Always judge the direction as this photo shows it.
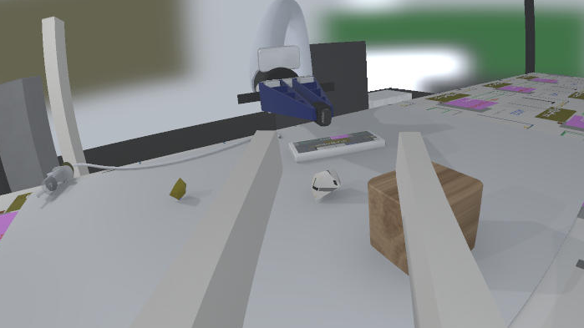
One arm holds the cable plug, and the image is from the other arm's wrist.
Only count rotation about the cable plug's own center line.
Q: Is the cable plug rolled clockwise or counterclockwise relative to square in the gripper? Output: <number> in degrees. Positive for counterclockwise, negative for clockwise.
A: -7
